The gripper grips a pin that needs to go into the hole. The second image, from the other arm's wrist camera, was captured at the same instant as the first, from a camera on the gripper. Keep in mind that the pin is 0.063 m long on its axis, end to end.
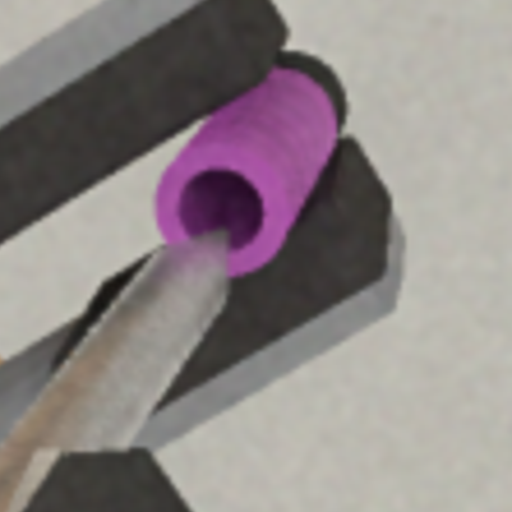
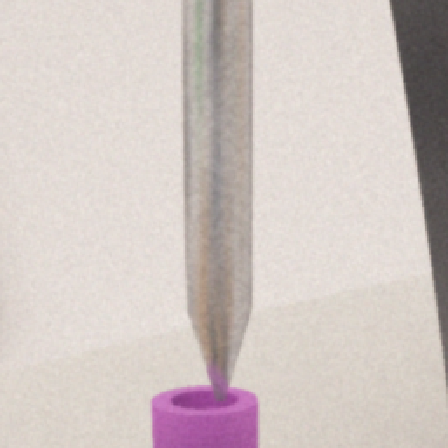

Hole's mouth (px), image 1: (220, 210)
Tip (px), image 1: (223, 234)
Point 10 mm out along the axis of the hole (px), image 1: (189, 257)
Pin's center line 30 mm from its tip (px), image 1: (73, 435)
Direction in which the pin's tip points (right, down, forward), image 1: [0.05, -0.35, 0.94]
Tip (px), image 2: (220, 399)
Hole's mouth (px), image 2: (204, 399)
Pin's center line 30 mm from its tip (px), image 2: (217, 54)
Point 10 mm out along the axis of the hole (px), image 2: (202, 289)
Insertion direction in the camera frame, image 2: [0.00, 0.96, 0.26]
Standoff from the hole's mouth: 0.2 mm
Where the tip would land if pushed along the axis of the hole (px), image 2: (220, 401)
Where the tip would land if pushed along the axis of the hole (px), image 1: (223, 233)

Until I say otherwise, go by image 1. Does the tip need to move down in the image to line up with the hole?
No

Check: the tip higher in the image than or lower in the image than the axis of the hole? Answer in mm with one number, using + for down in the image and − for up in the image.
1.7

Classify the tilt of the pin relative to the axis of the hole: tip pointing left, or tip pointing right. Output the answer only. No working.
Right

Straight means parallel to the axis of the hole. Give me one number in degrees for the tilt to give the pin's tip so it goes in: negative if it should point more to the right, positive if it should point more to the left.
+5°

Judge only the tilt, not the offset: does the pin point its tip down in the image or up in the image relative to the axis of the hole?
Up

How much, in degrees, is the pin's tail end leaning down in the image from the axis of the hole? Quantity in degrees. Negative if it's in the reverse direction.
3

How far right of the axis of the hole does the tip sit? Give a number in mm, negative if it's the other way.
0.1
